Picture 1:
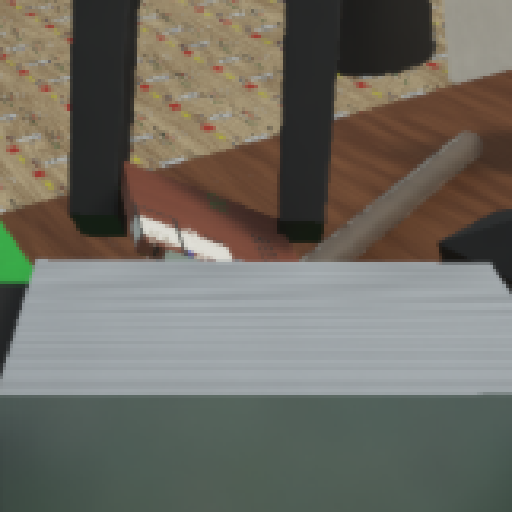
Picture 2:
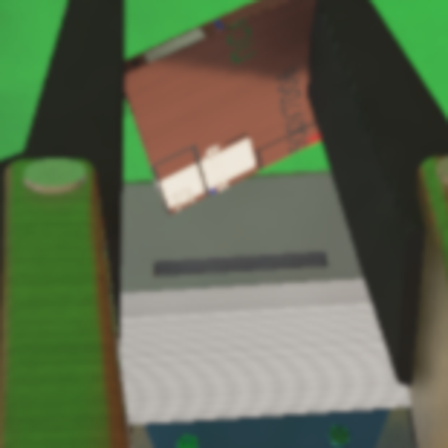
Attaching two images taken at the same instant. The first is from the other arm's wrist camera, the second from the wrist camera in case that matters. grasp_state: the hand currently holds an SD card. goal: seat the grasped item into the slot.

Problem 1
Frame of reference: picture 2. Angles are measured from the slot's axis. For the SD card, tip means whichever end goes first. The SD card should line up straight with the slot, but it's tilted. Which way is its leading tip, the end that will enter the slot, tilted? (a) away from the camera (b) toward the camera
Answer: a
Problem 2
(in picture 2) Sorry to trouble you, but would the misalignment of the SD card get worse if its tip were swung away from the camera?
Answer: Yes
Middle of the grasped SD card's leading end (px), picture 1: (230, 278)
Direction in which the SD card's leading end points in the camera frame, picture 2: [0.11, 0.63, 0.77]
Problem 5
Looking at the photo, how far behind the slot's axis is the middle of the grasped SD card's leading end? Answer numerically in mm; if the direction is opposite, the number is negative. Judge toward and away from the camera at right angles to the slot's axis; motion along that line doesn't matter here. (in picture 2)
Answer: +3.3
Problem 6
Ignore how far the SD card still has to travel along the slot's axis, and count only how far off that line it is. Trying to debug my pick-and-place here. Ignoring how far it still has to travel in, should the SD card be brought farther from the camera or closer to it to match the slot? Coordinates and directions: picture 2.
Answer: Closer
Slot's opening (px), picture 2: (240, 263)
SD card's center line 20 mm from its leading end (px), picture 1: (208, 223)
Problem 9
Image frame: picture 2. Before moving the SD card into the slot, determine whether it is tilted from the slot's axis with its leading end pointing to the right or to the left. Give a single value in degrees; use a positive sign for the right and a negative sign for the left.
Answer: +6
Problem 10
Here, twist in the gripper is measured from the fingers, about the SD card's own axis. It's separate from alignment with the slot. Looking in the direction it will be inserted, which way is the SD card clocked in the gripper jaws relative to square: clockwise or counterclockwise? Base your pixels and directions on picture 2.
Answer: Counterclockwise
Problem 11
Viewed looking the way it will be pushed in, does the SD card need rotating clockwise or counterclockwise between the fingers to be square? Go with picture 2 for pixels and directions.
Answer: clockwise
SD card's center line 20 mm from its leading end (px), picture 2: (229, 84)
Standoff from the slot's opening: 18.7 mm
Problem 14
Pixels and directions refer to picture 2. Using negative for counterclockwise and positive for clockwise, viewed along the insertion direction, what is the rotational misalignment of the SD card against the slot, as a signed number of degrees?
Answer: -23°
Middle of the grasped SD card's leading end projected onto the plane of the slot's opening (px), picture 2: (250, 242)
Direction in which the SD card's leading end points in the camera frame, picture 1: [0.20, 0.36, -0.91]
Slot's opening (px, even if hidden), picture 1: (222, 305)
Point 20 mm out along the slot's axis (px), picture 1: (216, 249)
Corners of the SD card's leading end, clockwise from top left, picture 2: (162, 203), (326, 123), (333, 134), (169, 216)
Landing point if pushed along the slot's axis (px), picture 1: (236, 333)
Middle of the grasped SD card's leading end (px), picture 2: (249, 168)
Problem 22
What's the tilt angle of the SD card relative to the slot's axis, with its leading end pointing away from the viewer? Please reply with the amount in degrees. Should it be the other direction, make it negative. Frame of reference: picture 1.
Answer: +4
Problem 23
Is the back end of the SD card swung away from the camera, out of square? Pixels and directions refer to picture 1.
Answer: No
